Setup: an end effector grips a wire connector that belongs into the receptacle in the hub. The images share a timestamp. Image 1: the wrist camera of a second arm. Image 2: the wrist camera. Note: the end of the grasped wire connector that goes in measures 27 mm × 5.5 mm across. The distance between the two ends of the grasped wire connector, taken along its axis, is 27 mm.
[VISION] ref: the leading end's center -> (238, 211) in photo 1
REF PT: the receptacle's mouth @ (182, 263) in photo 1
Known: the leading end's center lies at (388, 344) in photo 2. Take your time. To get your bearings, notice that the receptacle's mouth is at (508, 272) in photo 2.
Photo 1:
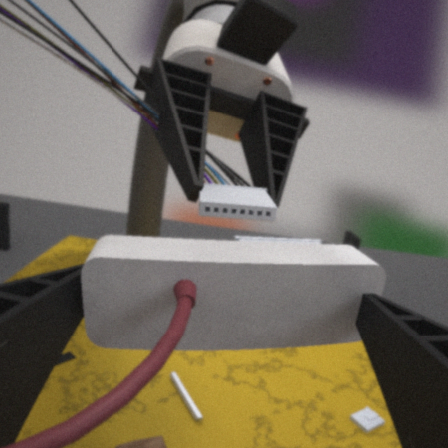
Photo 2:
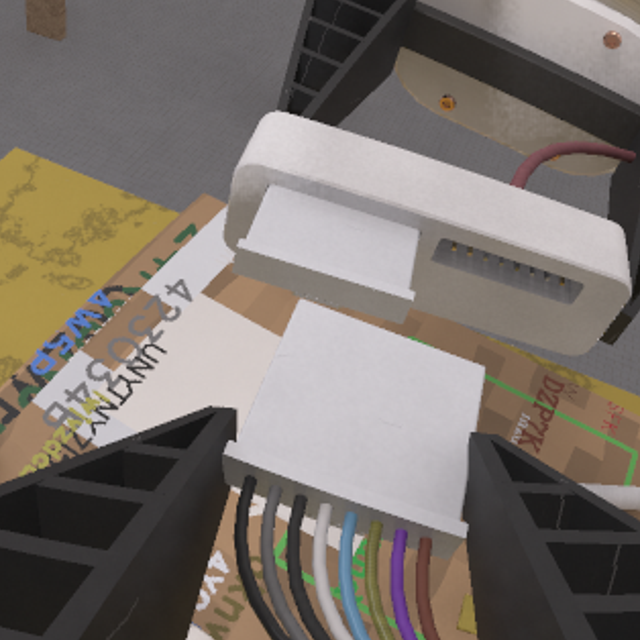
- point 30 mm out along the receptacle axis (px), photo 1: (178, 230)
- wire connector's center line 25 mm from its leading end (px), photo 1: (232, 194)
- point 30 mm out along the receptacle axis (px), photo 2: (502, 410)
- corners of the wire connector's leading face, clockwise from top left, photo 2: (300, 296), (487, 365), (472, 389), (292, 323)
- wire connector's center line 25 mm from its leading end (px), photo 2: (344, 494)
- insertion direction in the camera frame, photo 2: [0.11, -0.71, 0.70]
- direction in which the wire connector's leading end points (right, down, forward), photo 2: [0.17, -0.64, 0.75]
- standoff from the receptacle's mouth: 30.4 mm
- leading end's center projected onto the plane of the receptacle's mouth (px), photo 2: (414, 206)
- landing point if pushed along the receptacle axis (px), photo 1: (259, 238)
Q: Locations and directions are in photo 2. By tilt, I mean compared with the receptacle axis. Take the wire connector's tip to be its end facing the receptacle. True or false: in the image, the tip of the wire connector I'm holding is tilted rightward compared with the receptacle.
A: True
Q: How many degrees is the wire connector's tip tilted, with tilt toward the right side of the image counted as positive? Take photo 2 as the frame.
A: 3.8°
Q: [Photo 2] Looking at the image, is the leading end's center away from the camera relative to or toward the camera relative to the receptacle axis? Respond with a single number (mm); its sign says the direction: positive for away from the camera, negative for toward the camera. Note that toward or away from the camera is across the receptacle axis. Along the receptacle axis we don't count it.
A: -12.6
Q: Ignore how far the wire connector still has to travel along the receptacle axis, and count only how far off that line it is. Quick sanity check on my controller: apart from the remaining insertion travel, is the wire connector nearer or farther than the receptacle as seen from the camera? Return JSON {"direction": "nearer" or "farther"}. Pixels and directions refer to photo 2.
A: {"direction": "nearer"}
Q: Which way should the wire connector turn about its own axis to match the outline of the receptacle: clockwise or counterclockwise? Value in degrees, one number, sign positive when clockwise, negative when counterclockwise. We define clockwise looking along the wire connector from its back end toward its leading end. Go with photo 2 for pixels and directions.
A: -0.2
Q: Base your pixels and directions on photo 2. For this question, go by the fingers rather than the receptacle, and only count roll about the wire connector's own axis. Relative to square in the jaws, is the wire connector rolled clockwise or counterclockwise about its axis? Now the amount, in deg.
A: clockwise, 11.3 degrees
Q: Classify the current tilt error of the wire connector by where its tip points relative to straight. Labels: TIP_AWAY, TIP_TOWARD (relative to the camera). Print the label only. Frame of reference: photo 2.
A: TIP_AWAY
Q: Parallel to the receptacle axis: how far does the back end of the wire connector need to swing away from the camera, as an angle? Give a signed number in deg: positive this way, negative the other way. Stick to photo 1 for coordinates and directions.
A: 0.8
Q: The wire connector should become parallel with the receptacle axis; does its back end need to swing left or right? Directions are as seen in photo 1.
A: left
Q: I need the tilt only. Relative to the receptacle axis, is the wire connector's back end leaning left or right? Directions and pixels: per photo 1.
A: right
